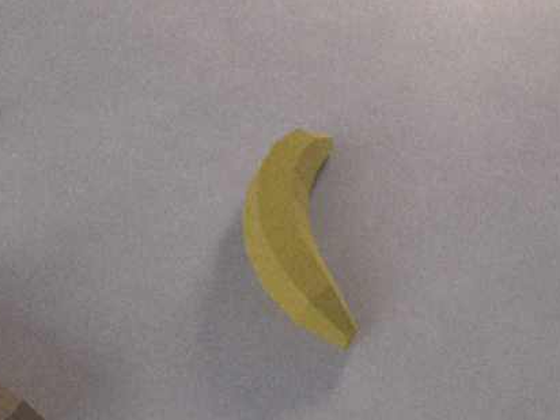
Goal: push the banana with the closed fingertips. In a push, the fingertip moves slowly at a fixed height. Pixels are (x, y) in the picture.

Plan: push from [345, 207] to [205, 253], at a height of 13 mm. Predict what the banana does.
It slides, and turns clockwise by about 35° (seen from above).
